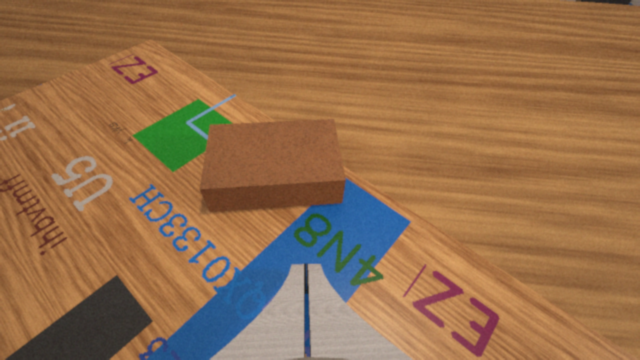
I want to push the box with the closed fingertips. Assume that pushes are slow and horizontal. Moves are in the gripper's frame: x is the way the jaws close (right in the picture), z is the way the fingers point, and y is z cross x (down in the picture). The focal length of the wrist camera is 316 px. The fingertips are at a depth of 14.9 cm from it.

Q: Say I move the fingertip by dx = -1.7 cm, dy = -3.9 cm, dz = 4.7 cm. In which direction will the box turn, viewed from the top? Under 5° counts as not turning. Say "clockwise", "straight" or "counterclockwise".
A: straight

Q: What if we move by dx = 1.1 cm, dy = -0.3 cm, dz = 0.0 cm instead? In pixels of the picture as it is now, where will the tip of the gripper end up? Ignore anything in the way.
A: [329, 261]
